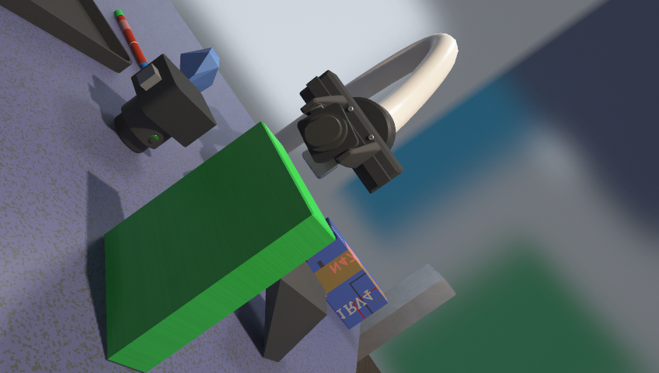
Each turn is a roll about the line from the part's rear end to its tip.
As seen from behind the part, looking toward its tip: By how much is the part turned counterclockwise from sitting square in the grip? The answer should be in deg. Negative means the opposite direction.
9
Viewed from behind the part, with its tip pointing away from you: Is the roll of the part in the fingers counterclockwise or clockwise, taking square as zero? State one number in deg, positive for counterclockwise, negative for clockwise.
9
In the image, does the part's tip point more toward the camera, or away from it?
toward
